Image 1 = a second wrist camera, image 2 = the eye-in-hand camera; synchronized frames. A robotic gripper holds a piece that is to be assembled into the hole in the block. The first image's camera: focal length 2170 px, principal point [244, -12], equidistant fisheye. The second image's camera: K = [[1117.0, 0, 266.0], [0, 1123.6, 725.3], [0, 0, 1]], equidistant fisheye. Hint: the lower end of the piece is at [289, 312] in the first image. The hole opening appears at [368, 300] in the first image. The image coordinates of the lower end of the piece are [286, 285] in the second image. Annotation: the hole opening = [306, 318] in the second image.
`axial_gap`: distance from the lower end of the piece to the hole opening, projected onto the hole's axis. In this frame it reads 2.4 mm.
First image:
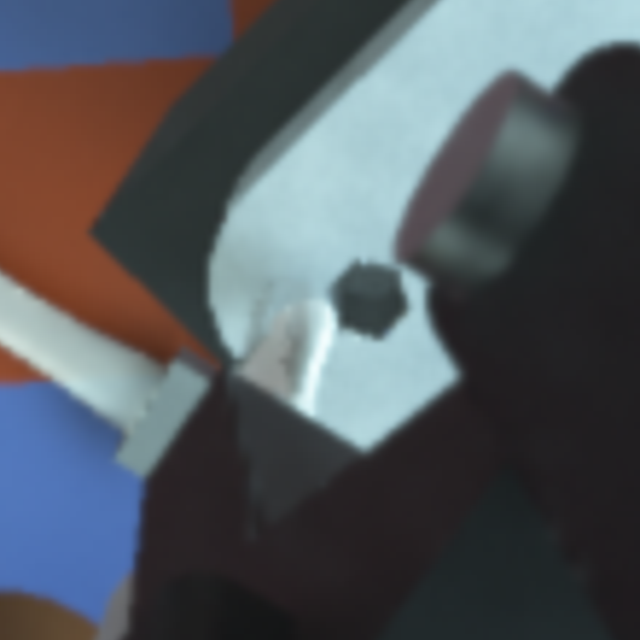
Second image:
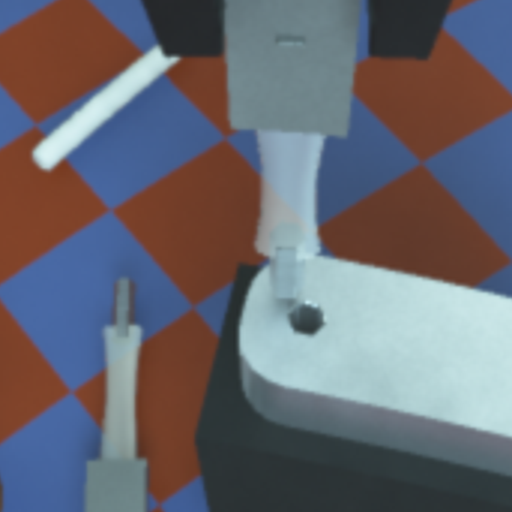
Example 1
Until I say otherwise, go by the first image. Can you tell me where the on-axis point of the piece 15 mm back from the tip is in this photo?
[278, 373]
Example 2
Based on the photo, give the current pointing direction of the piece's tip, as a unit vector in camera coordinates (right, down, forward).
[0.06, -0.09, 0.99]
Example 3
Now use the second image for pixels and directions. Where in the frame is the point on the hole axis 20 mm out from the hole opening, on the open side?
[311, 252]
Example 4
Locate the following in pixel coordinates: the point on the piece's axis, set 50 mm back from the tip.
[292, 73]
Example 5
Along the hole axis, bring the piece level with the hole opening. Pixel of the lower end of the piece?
[286, 293]
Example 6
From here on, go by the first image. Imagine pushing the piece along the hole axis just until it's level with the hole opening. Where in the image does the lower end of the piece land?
[291, 303]
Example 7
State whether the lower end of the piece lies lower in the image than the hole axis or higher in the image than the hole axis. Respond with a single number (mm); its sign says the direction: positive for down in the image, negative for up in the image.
0.3
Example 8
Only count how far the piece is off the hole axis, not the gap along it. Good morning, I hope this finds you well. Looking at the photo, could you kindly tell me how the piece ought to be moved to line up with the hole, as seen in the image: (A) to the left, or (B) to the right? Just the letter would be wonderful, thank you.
B
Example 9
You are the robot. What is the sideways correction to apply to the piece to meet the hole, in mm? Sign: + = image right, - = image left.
+5.1 mm
